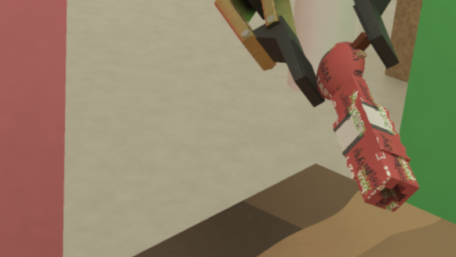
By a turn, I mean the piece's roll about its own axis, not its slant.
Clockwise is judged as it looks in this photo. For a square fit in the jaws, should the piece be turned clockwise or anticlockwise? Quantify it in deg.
clockwise, 26°
